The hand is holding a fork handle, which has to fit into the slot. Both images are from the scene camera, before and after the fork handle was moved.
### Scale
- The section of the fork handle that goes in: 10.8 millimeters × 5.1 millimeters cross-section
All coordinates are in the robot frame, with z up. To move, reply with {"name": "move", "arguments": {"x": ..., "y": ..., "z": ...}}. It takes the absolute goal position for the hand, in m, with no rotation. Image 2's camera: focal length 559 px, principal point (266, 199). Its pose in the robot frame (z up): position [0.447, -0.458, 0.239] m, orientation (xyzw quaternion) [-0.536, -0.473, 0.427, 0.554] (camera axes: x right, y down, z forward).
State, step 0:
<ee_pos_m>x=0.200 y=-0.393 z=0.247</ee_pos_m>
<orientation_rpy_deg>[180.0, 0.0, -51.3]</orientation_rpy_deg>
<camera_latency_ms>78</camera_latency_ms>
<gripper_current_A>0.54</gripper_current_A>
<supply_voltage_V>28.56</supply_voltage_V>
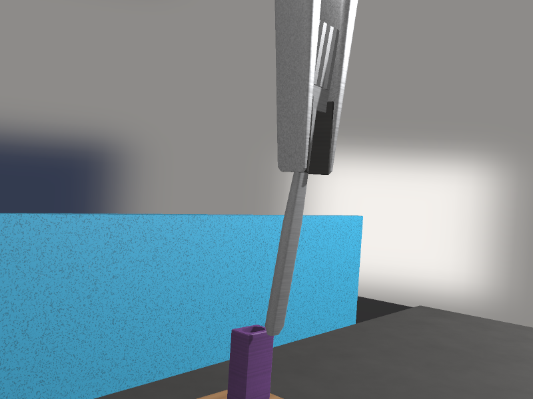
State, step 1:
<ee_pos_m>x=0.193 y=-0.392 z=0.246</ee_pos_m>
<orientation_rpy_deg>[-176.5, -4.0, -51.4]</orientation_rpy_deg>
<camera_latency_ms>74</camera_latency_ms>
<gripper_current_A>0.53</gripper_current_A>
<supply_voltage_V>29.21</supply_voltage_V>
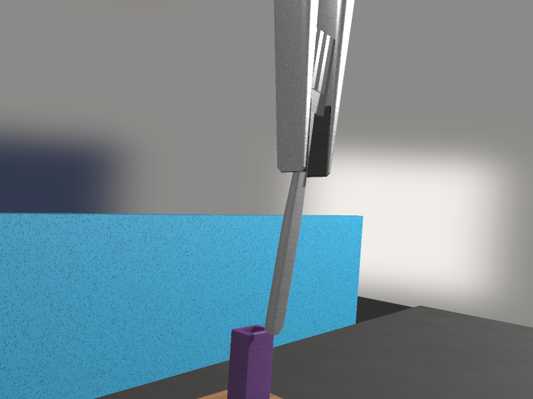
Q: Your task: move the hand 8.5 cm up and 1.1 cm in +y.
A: {"name": "move", "arguments": {"x": 0.193, "y": -0.381, "z": 0.331}}
